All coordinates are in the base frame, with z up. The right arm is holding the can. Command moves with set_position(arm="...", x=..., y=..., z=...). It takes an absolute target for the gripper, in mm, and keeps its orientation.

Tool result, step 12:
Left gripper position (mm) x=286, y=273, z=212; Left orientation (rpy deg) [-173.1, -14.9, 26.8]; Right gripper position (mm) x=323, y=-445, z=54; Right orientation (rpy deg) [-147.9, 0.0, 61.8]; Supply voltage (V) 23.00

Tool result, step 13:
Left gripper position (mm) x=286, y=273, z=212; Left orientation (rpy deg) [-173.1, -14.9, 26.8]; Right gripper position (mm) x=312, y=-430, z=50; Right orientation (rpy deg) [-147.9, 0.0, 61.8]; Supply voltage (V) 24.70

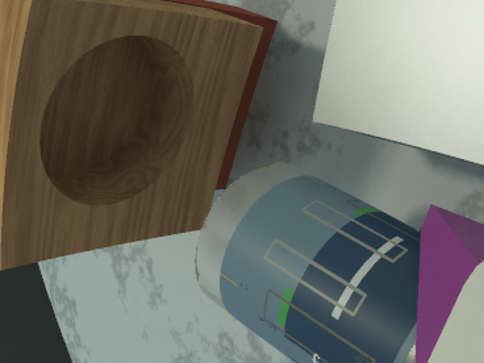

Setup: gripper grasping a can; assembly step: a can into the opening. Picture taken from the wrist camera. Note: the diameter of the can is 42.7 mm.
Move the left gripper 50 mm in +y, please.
set_position(arm="left", x=286, y=323, z=212)
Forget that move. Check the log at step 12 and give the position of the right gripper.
x=323, y=-445, z=54
